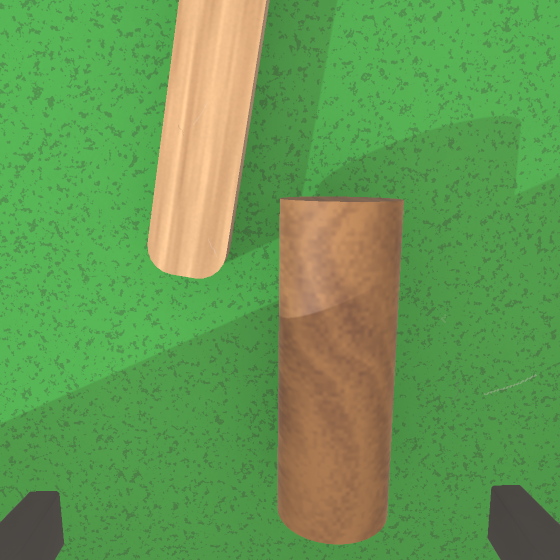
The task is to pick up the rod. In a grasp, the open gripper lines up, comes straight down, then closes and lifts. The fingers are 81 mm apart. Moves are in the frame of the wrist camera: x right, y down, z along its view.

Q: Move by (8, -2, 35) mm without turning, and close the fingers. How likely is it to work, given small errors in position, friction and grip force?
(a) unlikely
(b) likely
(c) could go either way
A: b
